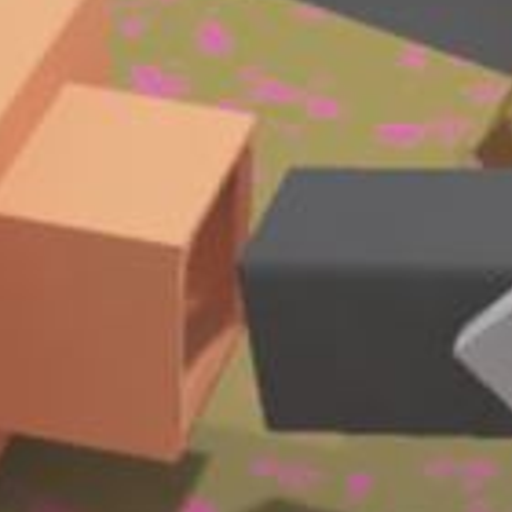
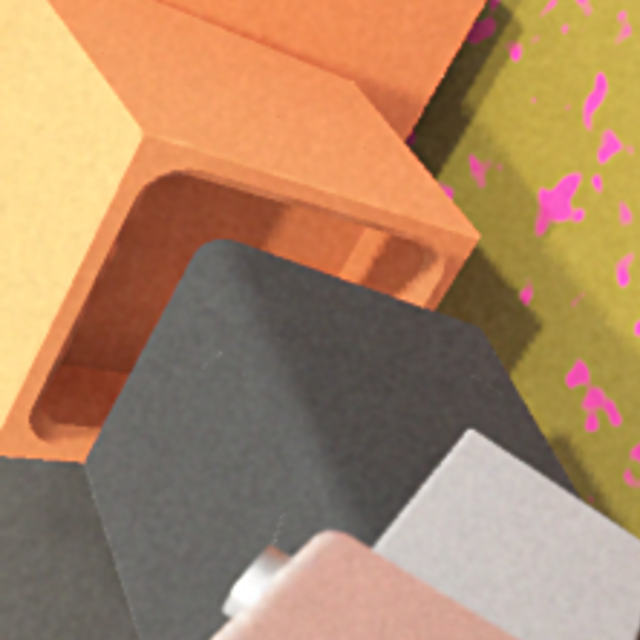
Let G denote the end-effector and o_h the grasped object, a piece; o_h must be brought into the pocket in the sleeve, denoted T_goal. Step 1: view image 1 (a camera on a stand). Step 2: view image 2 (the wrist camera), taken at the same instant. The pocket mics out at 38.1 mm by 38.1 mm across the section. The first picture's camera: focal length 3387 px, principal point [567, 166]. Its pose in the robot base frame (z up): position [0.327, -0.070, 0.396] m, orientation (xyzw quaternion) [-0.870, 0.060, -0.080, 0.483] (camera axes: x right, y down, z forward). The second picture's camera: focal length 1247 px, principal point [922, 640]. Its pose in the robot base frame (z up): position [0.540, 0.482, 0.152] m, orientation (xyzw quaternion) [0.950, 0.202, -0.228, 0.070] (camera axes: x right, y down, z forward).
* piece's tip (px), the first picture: [278, 298]
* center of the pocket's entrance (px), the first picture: [216, 287]
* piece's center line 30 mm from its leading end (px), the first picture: [435, 301]
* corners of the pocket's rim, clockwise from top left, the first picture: [248, 148], [242, 317], [184, 428], [189, 254]
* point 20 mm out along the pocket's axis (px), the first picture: [321, 306]
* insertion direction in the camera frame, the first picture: [-0.98, -0.17, 0.13]
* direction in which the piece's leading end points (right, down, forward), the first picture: [-0.97, -0.01, 0.23]
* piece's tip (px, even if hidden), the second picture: [295, 398]
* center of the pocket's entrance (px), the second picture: [251, 338]
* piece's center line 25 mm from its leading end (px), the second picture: [355, 532]
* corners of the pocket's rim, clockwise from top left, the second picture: [166, 176], [440, 255], [315, 459], [38, 432]
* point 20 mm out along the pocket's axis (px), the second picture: [326, 442]
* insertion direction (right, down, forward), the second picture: [-0.63, -0.72, 0.29]
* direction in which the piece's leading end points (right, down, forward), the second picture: [-0.52, -0.72, 0.46]
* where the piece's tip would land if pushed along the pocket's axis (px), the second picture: [252, 338]
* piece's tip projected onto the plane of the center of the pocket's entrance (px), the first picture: [217, 287]
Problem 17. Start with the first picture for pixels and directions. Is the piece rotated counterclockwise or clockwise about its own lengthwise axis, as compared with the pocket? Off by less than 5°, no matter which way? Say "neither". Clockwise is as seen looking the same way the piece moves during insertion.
neither
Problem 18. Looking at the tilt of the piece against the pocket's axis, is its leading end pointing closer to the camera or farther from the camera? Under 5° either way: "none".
farther
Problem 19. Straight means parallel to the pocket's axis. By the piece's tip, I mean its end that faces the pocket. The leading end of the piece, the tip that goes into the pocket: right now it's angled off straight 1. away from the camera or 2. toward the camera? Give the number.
1
